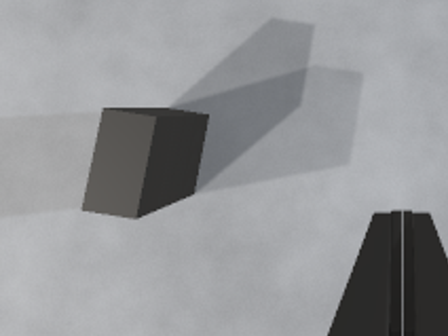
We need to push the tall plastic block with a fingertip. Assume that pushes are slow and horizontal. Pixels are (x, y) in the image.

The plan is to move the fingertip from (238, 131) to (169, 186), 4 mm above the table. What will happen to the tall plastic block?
It slides, and turns clockwise by about 30° (seen from above).

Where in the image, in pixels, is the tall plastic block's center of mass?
(153, 156)

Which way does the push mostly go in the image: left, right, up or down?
left
